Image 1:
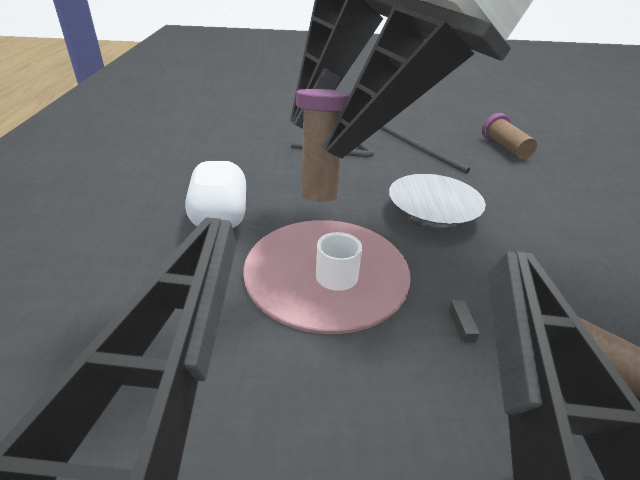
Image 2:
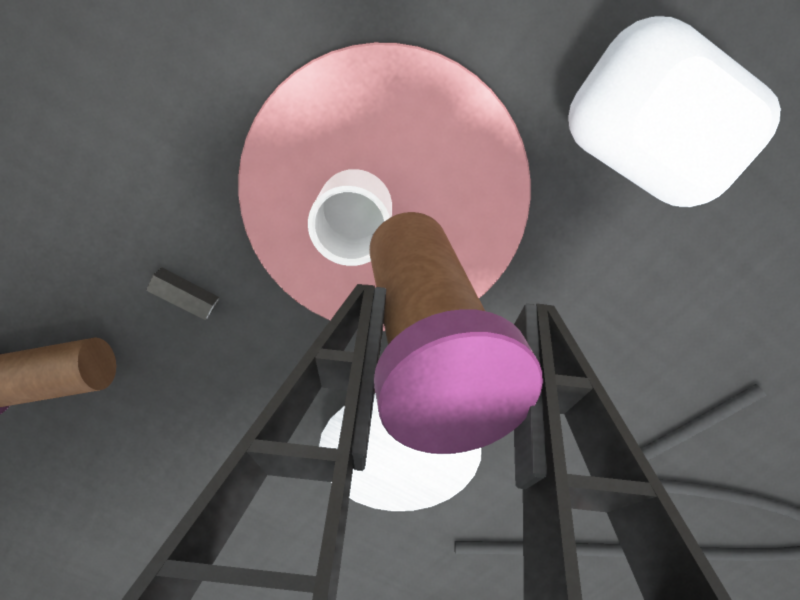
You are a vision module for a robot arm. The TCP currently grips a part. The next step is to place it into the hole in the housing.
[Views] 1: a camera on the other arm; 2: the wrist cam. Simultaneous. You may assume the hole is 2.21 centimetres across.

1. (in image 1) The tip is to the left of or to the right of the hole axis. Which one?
left

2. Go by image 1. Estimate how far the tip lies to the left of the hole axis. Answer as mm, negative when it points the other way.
13.5

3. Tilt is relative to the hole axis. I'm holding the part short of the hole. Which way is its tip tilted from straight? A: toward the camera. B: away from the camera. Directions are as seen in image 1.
A

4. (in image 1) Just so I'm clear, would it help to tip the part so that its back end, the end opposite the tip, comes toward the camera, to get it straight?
Yes

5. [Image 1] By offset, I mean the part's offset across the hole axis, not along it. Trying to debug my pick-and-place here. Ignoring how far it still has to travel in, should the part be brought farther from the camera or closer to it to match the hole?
Closer

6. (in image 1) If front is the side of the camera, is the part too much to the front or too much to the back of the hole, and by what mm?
Too much to the back, 12.2 mm.
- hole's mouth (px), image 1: [339, 245]
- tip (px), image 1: [319, 195]
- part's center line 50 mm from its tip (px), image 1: [324, 103]
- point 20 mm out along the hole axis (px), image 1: [342, 216]
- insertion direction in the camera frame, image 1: [-0.04, 0.80, 0.60]
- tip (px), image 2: [408, 248]
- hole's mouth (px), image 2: [349, 227]
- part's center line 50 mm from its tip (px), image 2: [454, 378]
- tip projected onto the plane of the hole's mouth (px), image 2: [406, 219]
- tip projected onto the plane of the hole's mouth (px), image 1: [317, 231]
